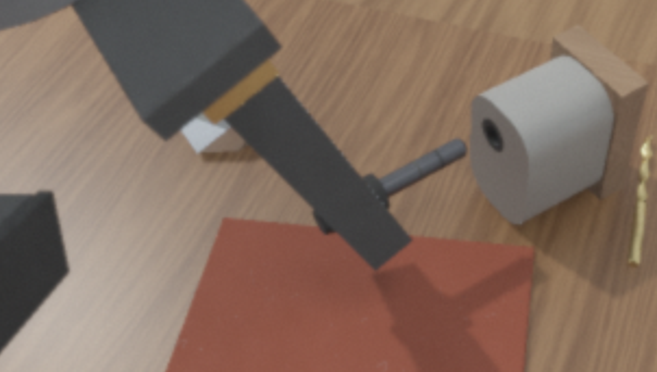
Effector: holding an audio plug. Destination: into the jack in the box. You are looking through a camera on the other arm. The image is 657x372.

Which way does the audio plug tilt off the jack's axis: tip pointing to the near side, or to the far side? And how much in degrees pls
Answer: 0°

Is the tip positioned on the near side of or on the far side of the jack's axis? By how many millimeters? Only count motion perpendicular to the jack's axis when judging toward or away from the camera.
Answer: Near side, 2 mm

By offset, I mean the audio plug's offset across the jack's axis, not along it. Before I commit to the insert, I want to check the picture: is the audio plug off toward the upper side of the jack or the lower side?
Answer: It's off toward the upper side in the picture.

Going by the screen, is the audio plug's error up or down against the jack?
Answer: The error is up on the screen.

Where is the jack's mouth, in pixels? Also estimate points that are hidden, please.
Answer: x=492, y=135

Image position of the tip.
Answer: x=463, y=145

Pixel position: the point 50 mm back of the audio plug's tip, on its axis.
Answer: x=319, y=222

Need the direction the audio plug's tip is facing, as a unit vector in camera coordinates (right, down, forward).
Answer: [0.83, -0.47, 0.30]

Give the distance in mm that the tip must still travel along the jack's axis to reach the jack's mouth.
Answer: 11 mm

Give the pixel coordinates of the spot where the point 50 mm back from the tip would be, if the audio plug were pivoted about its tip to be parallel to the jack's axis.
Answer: x=317, y=217

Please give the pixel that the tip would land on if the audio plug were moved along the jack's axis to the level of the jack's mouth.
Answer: x=493, y=130
